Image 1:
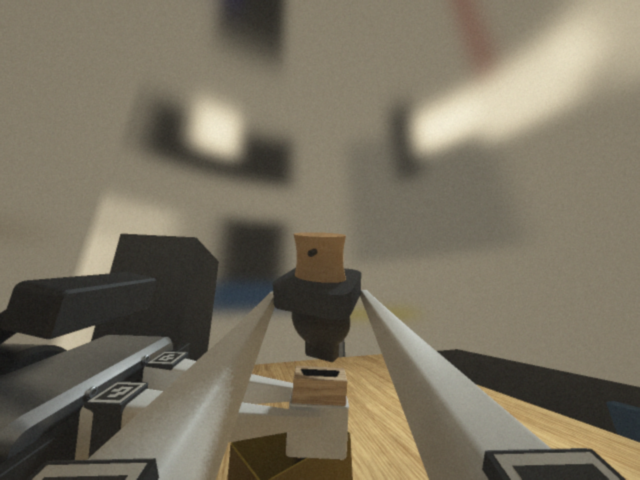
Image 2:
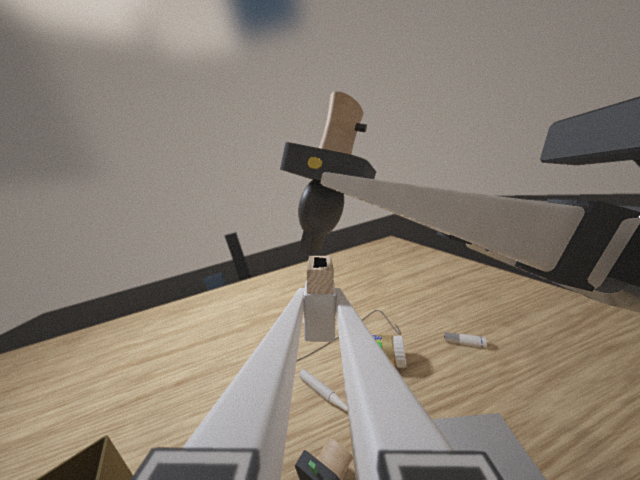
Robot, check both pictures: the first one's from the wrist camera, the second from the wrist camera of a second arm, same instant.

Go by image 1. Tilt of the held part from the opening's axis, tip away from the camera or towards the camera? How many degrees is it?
14° away
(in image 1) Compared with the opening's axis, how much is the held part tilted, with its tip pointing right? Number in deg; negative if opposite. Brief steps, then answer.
Tip at [320, 355]
50 mm back along its center line: [319, 278]
If it were straight, that would be at [325, 274]
The difference has a component of 5.2 px left
At about 1.65 px/mm, that's 5.2 / 1.65 = 3.2 mm
Its tail end leans asin(3.2 / 50) = 4° that way, so its tip points right
Answer: 4
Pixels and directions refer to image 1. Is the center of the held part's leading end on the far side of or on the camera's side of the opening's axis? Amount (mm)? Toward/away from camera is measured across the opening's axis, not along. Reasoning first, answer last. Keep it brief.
Image 1: tip at [320, 355], opening at [320, 372]
Image 2: tip at [311, 249], opening at [320, 262]
Let g be the gap along the axis, d the offset away from image 1's camera, and s the offset to the right in image 1
s ≈ -0.3 mm
In image 1 it looks 8.9 mm out along the axis: 0.88 g + 0.47 d = 8.9
In image 2 it looks -5.2 mm across the axis (right is positive): -1.0 d + 0.05 s = -5.2
Solving: g = 7.3 mm, d = 5.2 mm
Answer: 5.2 mm to the far side
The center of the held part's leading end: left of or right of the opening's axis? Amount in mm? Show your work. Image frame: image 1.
Tip at [320, 355], opening at [320, 372]
Gap along the axis ≈ 7.3 mm
Pushed straight in, it lands at [319, 368]
Its miss has a component of 0.6 px left
Scale that way ≈ 1.66 px/mm
Offset = 0.6 / 1.66 = 0.4 mm
Answer: 0.4 mm left
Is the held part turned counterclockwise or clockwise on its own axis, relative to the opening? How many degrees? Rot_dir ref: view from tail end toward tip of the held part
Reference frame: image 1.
22° clockwise
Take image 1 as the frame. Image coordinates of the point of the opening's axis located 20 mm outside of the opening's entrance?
[322, 338]
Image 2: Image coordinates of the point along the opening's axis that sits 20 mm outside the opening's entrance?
[320, 227]
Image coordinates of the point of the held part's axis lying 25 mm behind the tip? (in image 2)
[322, 207]
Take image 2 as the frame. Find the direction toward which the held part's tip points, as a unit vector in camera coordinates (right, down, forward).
[-0.25, 0.94, 0.24]
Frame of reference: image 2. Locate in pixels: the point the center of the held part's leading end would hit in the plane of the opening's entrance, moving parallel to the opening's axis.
[311, 262]
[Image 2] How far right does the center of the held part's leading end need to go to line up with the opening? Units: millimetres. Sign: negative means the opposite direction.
5.2
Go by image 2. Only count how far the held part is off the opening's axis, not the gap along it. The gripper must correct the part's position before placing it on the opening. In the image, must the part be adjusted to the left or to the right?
To the right
